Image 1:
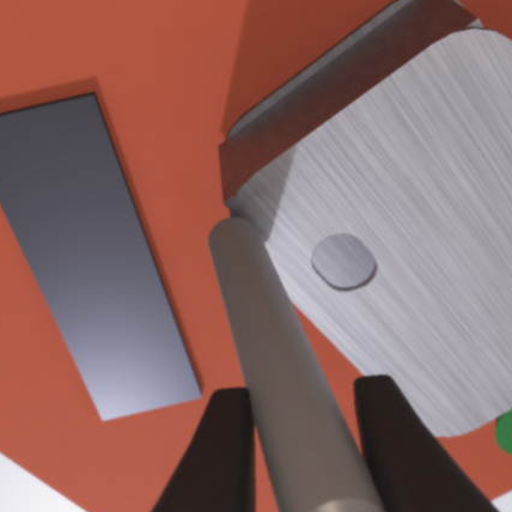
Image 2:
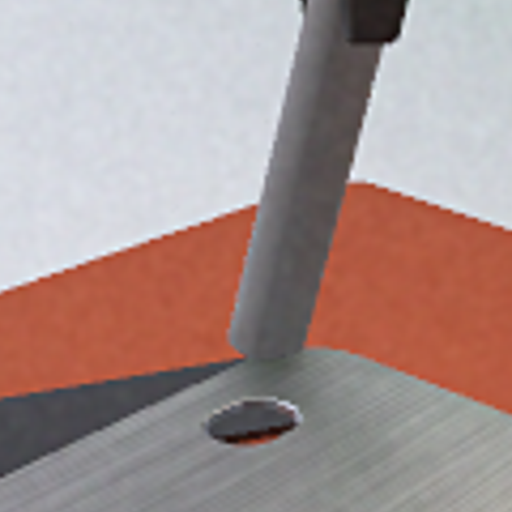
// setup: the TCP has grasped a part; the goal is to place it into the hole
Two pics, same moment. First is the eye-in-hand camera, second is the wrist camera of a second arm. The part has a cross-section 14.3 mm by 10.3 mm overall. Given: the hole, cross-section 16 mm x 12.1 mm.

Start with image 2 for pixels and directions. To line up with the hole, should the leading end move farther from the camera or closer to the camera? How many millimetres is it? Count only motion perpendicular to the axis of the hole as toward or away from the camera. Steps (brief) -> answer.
Image 2: leading end at (265, 346), hole at (252, 421)
Image 1: leading end at (237, 246), hole at (345, 263)
Let g be the gap along the axis, d the offset away from image 2's camera, and s the offset to the right in image 2
s ≈ 1.8 mm
In image 2 it looks 12.8 mm out along the axis: 0.88 g + 0.48 d = 12.8
In image 1 it looks -20.0 mm across the axis (right is positive): -0.86 d + 0.51 s = -20.0
Solving: g = 1.3 mm, d = 24.3 mm
Answer: closer, 24.3 mm
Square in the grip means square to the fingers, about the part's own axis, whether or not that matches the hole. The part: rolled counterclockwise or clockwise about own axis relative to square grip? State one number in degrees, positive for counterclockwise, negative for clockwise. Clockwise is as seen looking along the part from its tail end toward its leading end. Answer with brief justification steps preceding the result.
Across its leading end, its midline runs from (237, 351) to (292, 340)
Square in the fingers, that would run from (231, 343) to (298, 348)
So it's rolled about 23° counterclockwise
Answer: +23
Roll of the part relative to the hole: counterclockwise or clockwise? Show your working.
Across its leading end, its midline runs from (237, 351) to (292, 340)
Matched to the hole, that would run from (241, 354) to (288, 338)
So it's rolled about 10° clockwise
Answer: clockwise
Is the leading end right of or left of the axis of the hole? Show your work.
Leading end at (265, 346), hole at (252, 421)
Gap along the axis ≈ 1.2 mm
Pushed straight in, it lands at (264, 352)
Its miss has a component of 10.8 px right
Scale that way ≈ 6.13 px/mm
Offset = 10.8 / 6.13 = 1.8 mm
Answer: right
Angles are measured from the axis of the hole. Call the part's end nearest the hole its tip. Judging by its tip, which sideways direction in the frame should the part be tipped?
Right
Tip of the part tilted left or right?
Left
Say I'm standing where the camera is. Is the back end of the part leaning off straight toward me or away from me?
Toward
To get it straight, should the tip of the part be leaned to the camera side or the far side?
Lean it 2° to the camera side.
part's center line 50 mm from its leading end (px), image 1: (284, 375)
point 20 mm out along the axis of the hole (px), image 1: (364, 321)
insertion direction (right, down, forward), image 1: [-0.12, -0.51, 0.85]
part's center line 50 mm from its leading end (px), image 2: (334, 71)
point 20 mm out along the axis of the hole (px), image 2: (255, 304)
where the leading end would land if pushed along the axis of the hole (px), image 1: (236, 243)
